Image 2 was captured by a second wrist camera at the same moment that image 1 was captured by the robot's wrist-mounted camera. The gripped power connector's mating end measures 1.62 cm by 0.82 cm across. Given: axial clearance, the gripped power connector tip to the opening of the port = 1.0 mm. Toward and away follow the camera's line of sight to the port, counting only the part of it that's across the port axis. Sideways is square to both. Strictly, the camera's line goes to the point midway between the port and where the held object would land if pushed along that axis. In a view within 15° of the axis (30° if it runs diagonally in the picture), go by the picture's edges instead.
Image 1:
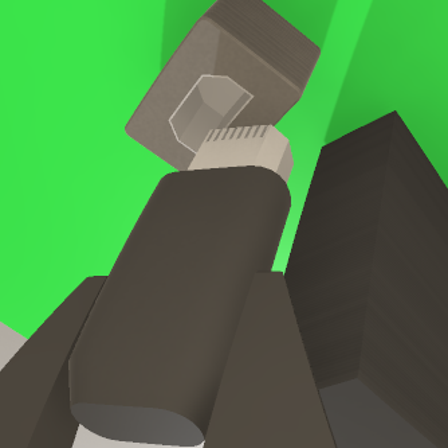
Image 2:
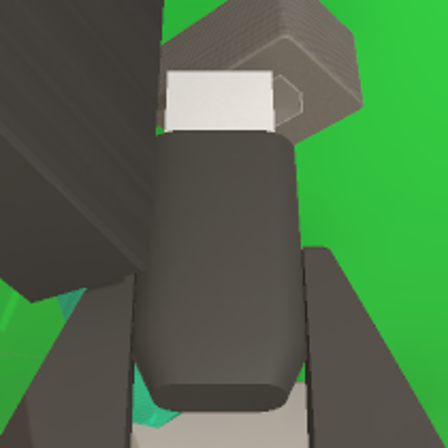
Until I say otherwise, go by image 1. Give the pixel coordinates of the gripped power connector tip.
x=245, y=146
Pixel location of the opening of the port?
x=205, y=113
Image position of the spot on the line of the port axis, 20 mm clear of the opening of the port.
x=162, y=183
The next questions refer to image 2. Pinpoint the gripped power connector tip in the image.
x=219, y=88
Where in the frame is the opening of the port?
x=257, y=113
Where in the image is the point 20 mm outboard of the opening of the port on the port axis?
x=260, y=208
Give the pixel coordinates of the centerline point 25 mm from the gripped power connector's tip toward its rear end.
x=219, y=212
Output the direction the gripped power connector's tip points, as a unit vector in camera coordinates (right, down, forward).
[0.00, -0.85, 0.53]
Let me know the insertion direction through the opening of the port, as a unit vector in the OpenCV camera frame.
[0.00, -0.85, 0.53]
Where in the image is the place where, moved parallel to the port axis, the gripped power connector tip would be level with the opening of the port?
x=219, y=84
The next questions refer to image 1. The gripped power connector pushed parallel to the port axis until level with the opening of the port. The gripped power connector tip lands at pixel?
x=247, y=143
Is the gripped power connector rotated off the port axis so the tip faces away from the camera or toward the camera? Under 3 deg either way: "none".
none
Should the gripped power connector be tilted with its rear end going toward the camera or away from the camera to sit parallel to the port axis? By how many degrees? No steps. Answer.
0 deg
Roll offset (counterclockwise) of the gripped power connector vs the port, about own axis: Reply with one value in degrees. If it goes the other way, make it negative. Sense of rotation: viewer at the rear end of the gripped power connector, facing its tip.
-42
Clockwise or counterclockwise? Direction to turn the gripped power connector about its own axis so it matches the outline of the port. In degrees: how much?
42 deg counterclockwise
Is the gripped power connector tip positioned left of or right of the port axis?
right
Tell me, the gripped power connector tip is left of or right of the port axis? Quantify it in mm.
9 mm right
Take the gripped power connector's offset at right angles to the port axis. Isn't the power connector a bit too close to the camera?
No
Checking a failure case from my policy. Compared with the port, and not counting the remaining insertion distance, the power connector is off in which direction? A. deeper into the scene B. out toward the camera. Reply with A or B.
A
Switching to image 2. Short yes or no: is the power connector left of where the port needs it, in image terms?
Yes
